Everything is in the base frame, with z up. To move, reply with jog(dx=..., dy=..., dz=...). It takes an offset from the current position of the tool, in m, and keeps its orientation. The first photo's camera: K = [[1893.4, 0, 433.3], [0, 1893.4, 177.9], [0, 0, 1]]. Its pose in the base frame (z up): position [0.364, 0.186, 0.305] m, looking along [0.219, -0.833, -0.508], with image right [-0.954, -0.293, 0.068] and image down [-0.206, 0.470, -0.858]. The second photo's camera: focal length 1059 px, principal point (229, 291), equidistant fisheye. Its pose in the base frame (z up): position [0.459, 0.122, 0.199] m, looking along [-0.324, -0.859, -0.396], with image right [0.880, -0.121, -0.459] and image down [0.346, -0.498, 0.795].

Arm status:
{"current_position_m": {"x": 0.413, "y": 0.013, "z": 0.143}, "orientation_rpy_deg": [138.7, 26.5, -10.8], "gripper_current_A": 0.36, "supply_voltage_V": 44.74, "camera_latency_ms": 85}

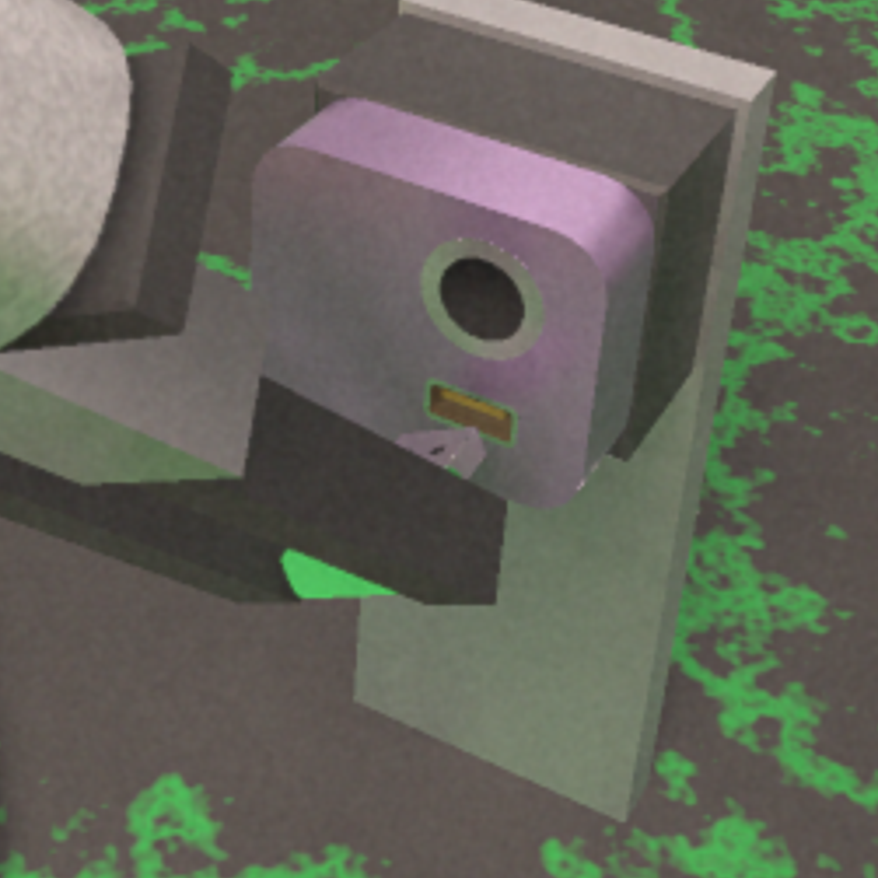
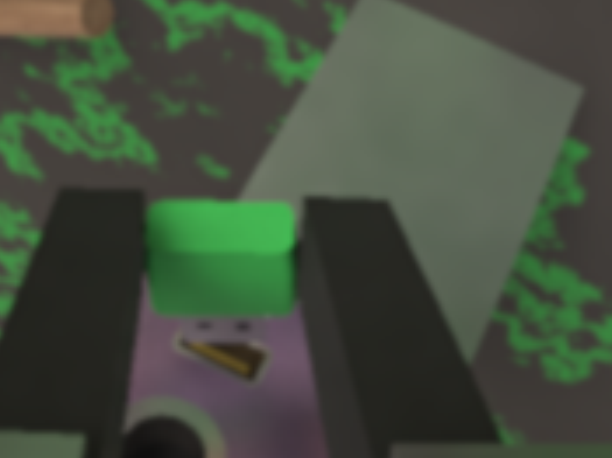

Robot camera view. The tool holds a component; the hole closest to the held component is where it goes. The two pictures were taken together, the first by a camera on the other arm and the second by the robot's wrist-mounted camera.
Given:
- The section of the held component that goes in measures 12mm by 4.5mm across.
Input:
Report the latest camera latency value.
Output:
85 ms
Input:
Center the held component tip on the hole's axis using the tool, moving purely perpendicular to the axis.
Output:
jog(dx=0.000, dy=0.000, dz=0.000)
